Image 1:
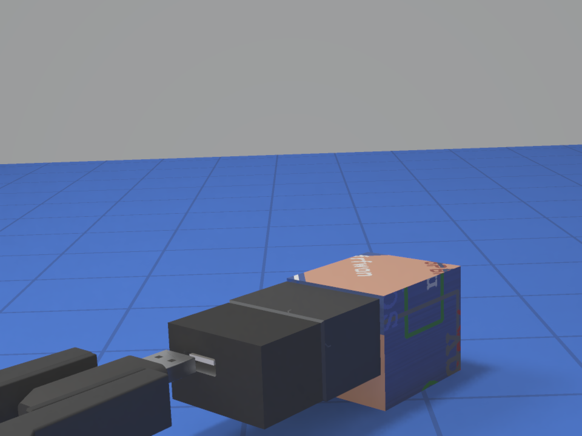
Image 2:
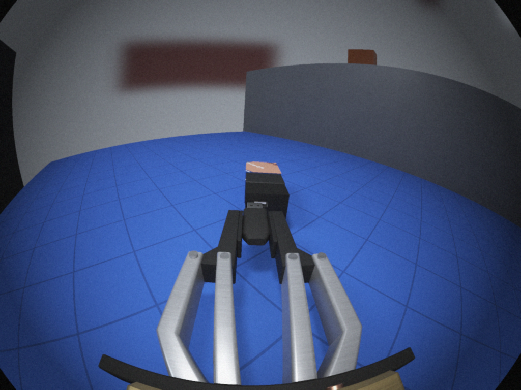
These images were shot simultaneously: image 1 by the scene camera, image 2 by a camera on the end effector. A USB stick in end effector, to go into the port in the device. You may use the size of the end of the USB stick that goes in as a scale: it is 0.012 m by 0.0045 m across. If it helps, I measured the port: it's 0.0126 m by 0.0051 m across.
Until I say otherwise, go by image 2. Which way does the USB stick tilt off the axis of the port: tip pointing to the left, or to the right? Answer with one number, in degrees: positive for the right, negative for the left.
0.0
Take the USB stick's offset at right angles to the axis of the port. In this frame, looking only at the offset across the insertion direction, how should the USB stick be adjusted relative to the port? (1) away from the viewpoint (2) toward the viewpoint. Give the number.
1
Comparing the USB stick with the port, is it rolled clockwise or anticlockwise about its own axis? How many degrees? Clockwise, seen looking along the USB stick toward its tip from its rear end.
Anticlockwise, 0.8 degrees
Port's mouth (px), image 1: [199, 363]
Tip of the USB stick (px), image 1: [181, 360]
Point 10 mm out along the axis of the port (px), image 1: [172, 374]
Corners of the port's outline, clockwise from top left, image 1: [183, 350], [215, 359], [216, 377], [184, 367]
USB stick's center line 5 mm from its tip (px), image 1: [167, 365]
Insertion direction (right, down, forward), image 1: [0.65, -0.16, 0.74]
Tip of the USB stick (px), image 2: [254, 204]
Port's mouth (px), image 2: [260, 204]
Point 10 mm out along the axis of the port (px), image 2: [260, 210]
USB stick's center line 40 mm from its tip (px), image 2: [256, 233]
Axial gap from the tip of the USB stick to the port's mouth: 2.4 mm
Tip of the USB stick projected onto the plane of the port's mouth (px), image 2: [254, 203]
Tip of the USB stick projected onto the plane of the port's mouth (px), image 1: [187, 358]
